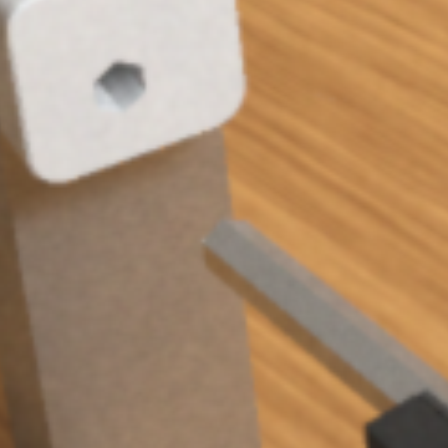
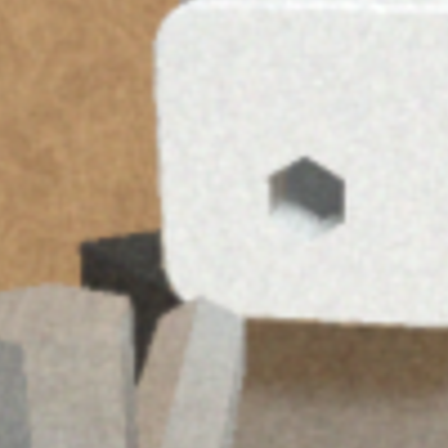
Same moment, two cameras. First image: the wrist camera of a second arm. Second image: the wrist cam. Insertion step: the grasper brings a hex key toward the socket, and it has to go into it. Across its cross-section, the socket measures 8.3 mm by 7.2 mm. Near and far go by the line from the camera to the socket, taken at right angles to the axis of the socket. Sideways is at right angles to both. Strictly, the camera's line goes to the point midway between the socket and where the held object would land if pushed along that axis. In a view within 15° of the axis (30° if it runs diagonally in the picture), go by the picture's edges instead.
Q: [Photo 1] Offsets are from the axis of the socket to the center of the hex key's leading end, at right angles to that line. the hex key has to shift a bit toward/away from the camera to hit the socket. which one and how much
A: toward, 2 mm
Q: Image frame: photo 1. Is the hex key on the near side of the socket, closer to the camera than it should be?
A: No
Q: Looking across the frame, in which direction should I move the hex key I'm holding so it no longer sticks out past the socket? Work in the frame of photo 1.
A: To the right.
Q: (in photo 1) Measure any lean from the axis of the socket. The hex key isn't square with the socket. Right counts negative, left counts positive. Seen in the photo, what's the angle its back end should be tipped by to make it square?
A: 8°
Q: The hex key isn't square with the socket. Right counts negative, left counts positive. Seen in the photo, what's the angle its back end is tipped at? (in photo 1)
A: -8°
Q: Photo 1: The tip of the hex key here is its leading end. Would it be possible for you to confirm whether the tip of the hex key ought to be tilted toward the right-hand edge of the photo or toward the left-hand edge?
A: It ought to be tilted toward the right-hand edge.
